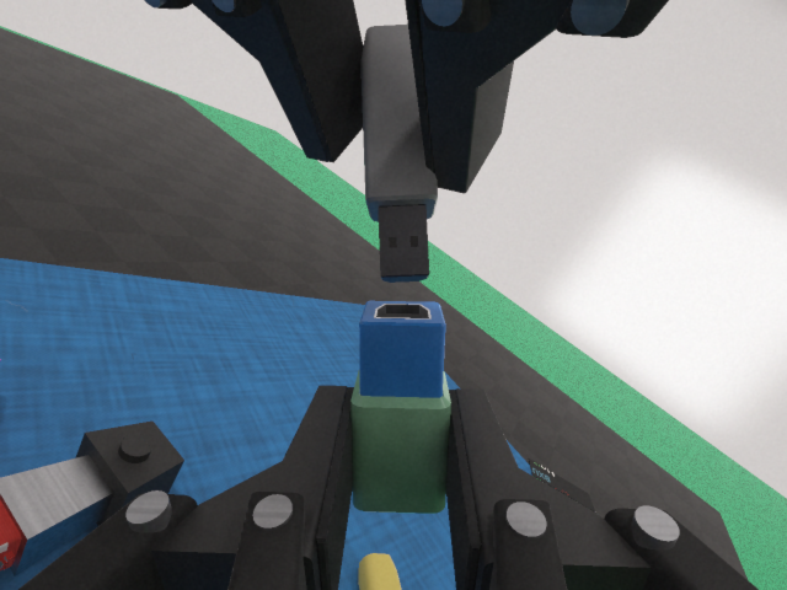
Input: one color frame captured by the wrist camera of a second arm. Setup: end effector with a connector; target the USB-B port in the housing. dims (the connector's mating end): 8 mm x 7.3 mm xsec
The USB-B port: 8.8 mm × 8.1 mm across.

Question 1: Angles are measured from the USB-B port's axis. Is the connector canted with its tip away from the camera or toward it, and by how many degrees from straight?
Tip toward the camera, 21°
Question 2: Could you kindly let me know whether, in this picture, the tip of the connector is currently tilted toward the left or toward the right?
The tip is tilted toward the right.
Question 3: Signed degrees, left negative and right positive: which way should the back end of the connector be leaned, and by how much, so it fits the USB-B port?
+4°
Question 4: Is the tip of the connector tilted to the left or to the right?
The tip is tilted to the right.
